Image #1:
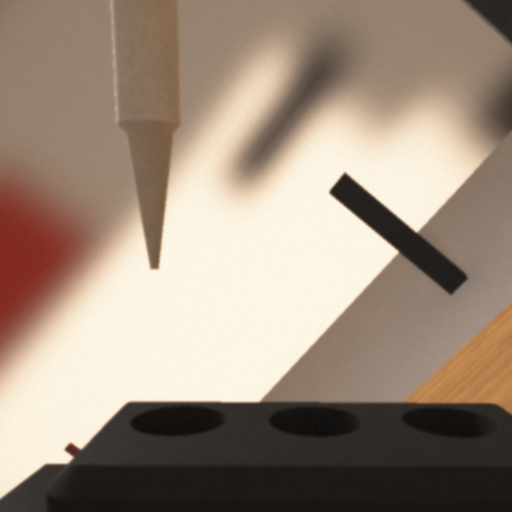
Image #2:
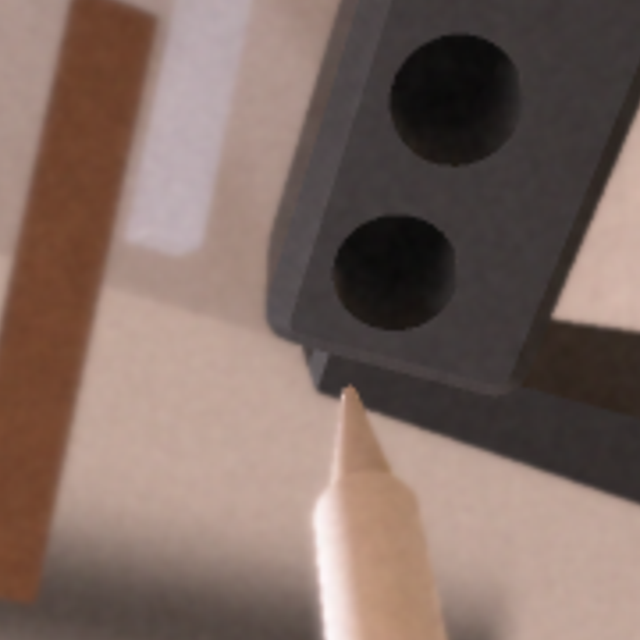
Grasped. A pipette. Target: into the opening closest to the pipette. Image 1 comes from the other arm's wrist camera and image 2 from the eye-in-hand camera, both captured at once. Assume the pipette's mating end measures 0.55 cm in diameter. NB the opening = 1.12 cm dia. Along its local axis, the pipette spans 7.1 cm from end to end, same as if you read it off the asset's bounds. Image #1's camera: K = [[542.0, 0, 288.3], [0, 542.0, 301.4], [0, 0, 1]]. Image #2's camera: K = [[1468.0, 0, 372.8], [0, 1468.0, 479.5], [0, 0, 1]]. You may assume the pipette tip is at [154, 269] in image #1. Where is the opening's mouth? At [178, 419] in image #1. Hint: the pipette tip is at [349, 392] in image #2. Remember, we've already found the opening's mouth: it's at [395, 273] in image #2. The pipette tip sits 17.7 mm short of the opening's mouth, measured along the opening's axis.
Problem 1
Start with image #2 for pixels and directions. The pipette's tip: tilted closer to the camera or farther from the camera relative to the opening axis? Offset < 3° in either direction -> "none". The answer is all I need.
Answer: none

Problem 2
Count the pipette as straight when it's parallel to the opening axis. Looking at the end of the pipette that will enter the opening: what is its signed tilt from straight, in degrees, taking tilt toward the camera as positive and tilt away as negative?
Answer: 2°

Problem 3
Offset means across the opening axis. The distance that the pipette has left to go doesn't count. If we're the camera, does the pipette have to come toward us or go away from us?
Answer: toward us

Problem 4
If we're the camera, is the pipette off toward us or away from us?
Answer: away from us

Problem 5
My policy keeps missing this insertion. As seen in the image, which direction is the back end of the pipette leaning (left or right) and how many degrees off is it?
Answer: Right, 2 degrees
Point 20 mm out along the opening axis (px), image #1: [177, 251]
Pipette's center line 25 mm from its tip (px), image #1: [146, 53]
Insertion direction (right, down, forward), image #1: [-0.01, 0.99, 0.10]
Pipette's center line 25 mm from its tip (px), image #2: [378, 585]
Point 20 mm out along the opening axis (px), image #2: [410, 380]
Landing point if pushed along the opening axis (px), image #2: [343, 297]
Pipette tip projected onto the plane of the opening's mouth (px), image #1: [156, 410]

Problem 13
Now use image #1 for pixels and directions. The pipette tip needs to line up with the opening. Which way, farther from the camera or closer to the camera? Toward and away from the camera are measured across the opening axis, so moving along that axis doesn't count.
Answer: Closer

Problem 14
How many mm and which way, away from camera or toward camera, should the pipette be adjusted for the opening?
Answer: 4.4 mm toward the camera.
